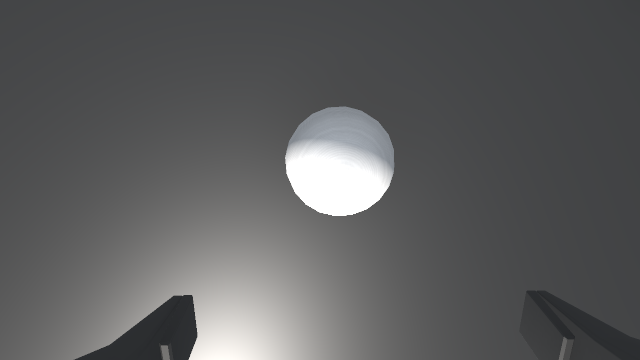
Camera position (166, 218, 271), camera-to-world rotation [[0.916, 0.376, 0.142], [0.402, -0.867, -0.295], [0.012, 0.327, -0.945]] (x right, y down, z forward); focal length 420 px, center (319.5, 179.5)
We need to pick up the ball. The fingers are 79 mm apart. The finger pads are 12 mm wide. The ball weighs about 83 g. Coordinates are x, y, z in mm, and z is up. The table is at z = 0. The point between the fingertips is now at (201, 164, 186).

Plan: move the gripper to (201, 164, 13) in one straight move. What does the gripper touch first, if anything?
The ball

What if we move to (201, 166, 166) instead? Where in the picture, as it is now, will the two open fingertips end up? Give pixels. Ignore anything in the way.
(215, 265) and (492, 261)
